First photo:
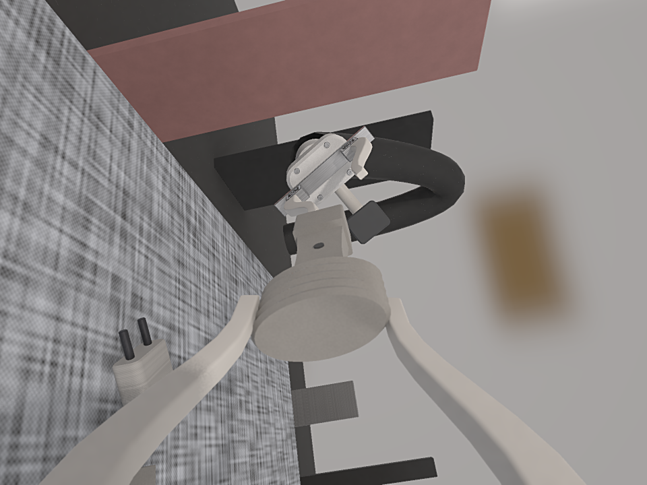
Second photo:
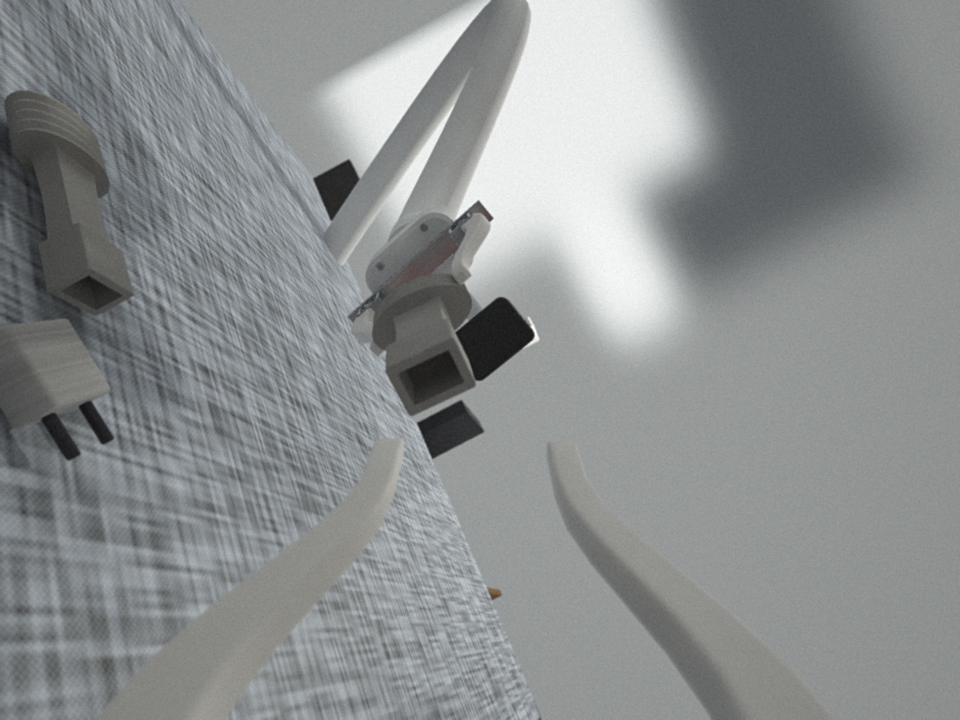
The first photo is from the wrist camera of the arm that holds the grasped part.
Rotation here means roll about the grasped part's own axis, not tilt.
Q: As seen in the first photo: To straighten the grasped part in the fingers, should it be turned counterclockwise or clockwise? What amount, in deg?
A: Clockwise, 16°

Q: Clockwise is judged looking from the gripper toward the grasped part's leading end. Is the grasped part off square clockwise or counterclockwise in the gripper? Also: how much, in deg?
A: Counterclockwise, 16°

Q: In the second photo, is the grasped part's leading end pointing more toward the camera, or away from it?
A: Toward

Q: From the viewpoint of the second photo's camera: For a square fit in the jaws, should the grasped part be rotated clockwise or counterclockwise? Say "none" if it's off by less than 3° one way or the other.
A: Counterclockwise
